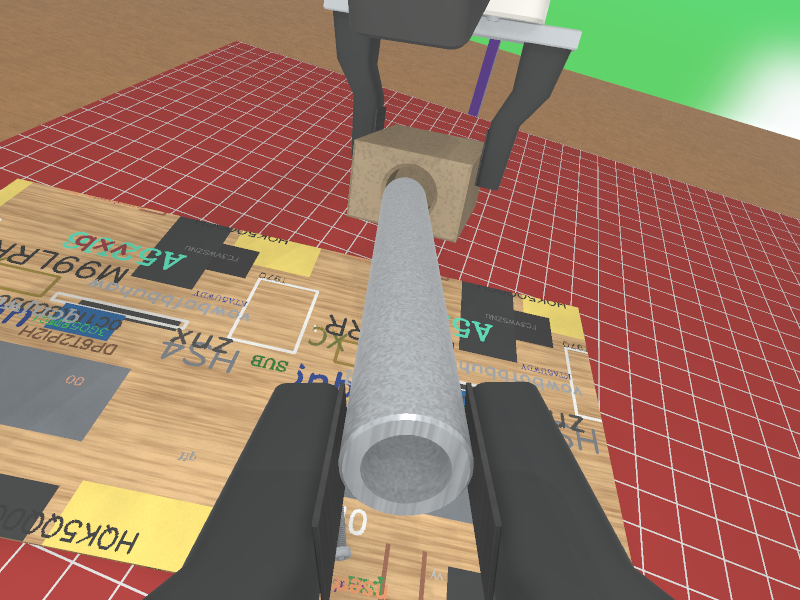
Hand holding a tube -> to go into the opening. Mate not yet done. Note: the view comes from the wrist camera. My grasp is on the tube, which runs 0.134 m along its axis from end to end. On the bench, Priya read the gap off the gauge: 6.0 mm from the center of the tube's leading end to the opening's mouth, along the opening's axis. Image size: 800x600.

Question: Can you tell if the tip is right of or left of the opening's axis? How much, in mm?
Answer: 0.0 mm
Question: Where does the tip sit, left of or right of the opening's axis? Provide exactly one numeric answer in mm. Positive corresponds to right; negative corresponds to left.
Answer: 0.0
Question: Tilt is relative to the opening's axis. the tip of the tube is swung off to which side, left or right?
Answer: left
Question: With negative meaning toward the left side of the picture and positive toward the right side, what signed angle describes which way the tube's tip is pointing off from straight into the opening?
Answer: -15.5°
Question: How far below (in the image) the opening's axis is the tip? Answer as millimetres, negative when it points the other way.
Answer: +0.9
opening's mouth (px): [408, 193]
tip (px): [404, 199]
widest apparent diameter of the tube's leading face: 44 px
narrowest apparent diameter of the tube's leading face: 43 px
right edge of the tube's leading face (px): [426, 199]
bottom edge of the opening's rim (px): [408, 218]
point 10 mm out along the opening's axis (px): [401, 199]
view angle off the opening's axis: 19.9°
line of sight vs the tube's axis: 13.7°
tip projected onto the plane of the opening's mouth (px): [408, 195]
